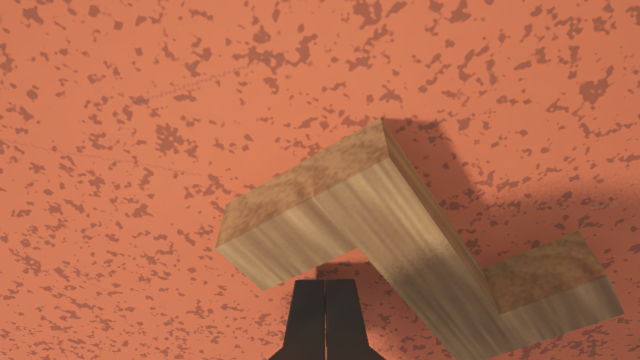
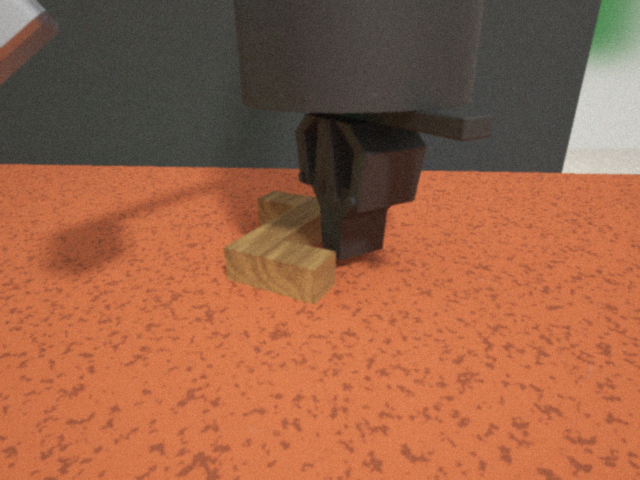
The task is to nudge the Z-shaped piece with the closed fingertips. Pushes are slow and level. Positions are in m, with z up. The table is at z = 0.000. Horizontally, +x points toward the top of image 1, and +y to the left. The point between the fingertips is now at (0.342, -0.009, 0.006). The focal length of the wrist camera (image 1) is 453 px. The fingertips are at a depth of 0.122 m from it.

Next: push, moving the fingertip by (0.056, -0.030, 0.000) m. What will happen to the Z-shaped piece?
It slides, and turns clockwise by about 45° (seen from above).
